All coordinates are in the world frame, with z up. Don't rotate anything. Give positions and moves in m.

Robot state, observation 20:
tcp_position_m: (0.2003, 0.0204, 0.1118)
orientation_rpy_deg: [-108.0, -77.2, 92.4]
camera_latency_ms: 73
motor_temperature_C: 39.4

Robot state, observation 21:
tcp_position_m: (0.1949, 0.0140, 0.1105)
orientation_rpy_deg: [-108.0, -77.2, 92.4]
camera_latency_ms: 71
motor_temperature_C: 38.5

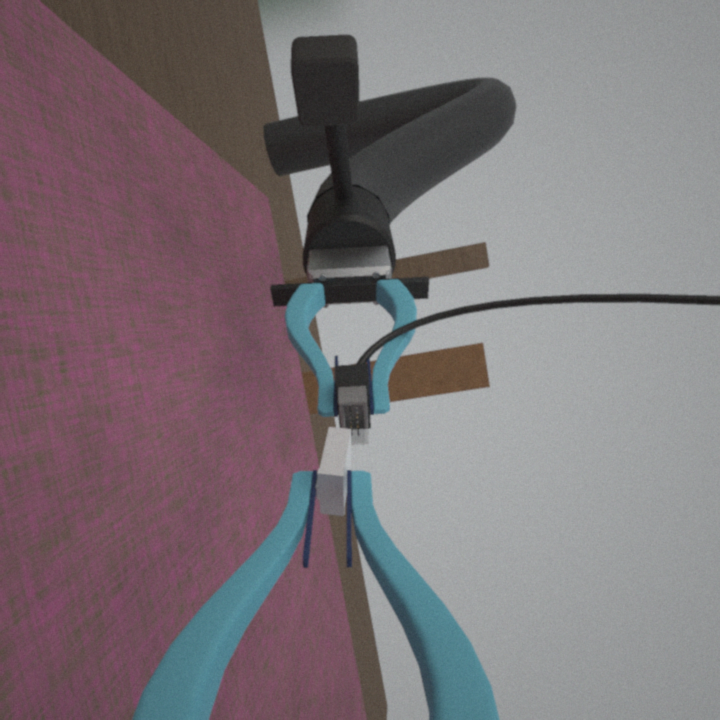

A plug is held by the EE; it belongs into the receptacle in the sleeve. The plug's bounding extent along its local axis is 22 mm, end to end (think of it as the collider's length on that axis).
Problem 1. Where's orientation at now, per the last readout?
[-108.0, -77.2, 92.4]

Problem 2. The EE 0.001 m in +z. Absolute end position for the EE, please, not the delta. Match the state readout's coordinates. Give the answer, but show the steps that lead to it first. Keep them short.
Now at (0.1949, 0.0140, 0.1105)
Move by (0.0000, 0.0000, 0.0010)
x: 0.1949 + 0.0000 = 0.1949
y: 0.0140 + 0.0000 = 0.0140
z: 0.1105 + 0.0010 = 0.1115
So: (0.1949, 0.0140, 0.1115)

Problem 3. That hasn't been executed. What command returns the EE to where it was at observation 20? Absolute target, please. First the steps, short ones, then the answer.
Now at (0.1949, 0.0140, 0.1105)
Move by (0.0054, 0.0064, 0.0013)
x: 0.1949 + 0.0054 = 0.2003
y: 0.0140 + 0.0064 = 0.0204
z: 0.1105 + 0.0013 = 0.1118
So: (0.2003, 0.0204, 0.1118)
